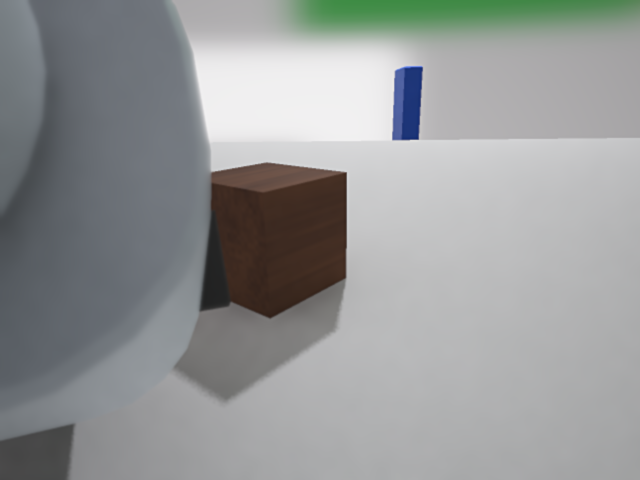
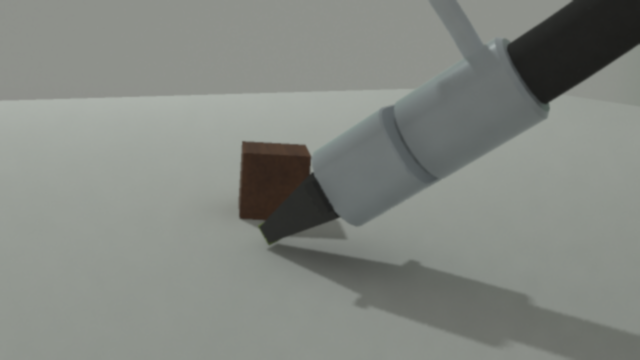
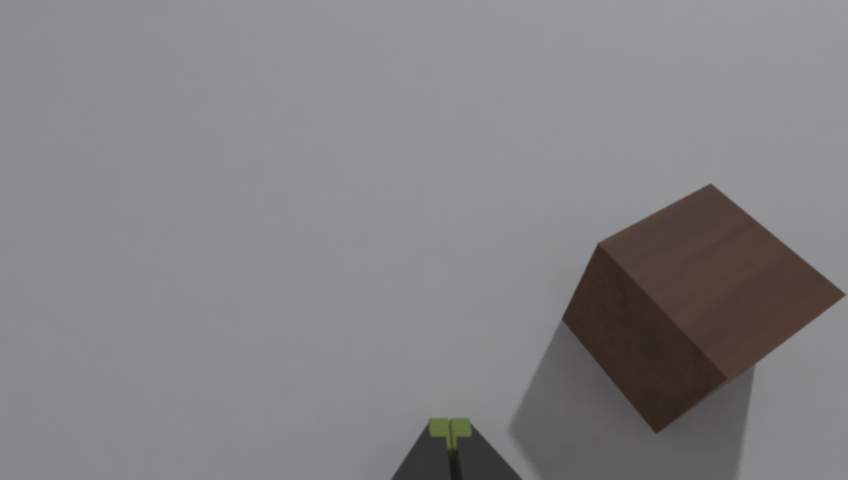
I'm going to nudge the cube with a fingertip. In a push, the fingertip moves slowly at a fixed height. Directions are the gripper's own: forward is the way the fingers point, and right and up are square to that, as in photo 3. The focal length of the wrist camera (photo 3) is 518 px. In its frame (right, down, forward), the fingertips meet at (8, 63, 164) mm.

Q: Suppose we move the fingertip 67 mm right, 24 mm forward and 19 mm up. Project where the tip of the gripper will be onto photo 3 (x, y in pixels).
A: (634, 348)

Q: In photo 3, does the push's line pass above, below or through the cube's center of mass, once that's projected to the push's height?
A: Through it

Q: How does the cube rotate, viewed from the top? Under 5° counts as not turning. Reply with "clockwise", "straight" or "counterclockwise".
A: straight
